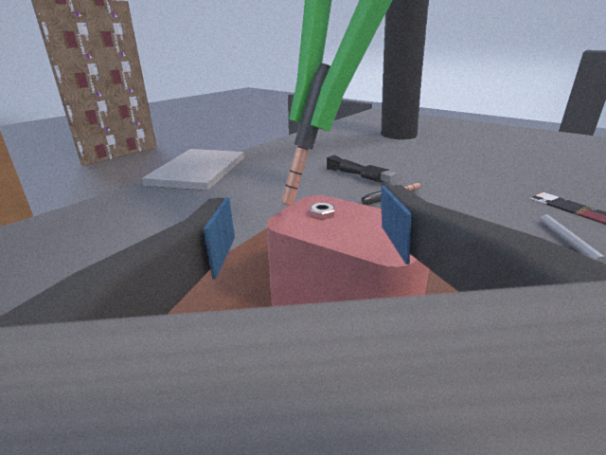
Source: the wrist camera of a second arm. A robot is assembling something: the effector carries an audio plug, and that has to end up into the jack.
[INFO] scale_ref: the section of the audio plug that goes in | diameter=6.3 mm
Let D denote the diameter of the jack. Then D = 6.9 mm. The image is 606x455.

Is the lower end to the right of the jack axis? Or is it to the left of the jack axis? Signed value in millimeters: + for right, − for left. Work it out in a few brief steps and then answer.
Lower end at (286, 204), jack at (322, 207)
Gap along the axis ≈ 3.2 mm
Pushed straight in, it lands at (286, 210)
Its miss has a component of 35.7 px left
Scale that way ≈ 1.91 px/mm
Offset = 35.7 / 1.91 = 18.7 mm
Answer: -18.7
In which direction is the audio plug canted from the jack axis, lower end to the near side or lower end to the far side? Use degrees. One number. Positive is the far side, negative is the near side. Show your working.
If it were straight, the audio plug would be seen about 66° from end-on
It's seen about 82° from end-on
Its top leans 82 - 66 = 16° to the far side, so its lower end points to the near side
Answer: -16
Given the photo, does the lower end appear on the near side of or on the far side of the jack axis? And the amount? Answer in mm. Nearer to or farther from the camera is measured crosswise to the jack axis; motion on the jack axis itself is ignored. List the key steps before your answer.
Lower end at (286, 204), jack at (322, 207)
Gap along the axis ≈ 3.2 mm
Pushed straight in, it lands at (286, 210)
Its miss has a component of 2.6 px to the near side
Scale that way ≈ 0.8 px/mm
Offset = 2.6 / 0.8 = 3.2 mm
Answer: near side, 3.2 mm
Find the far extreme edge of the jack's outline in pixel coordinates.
(322, 204)
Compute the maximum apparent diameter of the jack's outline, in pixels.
13 px
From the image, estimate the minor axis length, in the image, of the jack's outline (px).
5 px
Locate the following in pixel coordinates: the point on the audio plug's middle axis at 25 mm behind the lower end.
(300, 156)
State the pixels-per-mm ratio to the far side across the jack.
0.8
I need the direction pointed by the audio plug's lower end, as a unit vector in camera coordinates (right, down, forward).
[-0.29, 0.94, 0.20]
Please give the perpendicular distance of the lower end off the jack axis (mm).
18.9 mm
